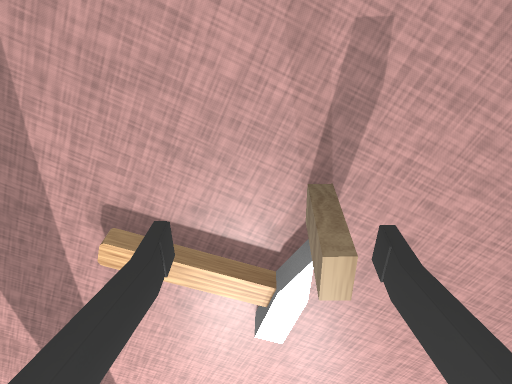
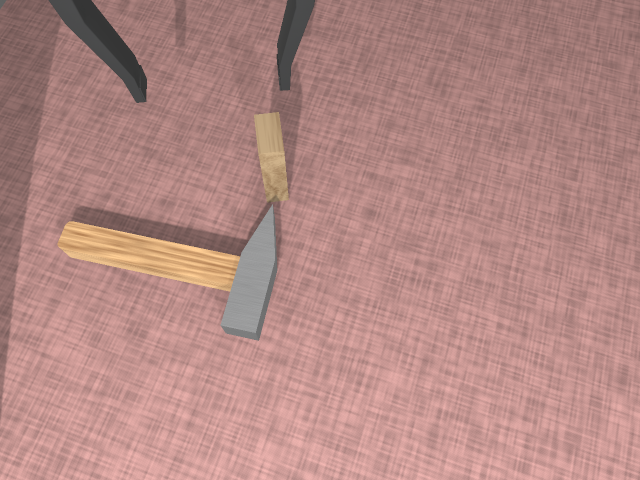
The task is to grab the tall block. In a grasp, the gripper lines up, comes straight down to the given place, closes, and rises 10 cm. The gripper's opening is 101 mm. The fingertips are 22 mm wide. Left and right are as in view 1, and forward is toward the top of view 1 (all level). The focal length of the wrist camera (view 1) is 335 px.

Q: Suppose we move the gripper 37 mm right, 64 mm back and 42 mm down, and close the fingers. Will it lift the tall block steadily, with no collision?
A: Yes

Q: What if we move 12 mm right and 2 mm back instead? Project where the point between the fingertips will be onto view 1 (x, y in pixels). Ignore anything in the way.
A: [297, 244]

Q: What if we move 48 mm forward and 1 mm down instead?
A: [276, 152]

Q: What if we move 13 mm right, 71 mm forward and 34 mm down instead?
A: [302, 79]

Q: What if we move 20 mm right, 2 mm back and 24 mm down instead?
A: [307, 216]

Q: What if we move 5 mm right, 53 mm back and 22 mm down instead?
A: [278, 284]

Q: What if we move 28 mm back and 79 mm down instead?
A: [270, 202]

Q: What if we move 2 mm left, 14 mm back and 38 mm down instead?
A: [268, 219]

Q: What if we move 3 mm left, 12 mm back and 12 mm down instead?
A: [267, 244]
